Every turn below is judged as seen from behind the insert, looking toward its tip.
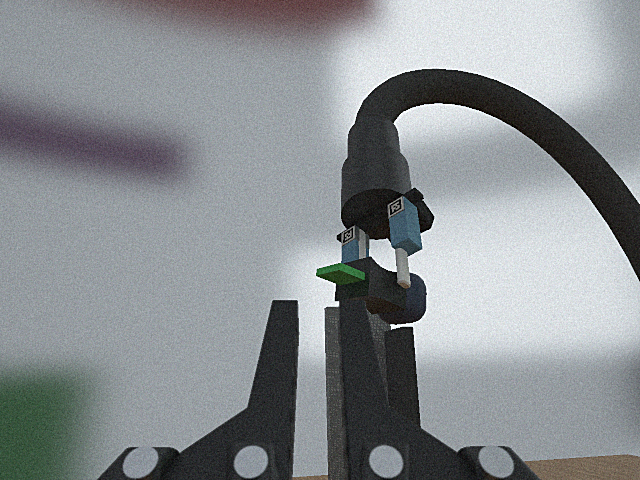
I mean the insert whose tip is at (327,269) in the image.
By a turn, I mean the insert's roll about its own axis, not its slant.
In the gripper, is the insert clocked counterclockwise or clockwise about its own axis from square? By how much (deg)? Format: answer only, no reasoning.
Counterclockwise, 16°
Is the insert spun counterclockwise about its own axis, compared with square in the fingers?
Yes
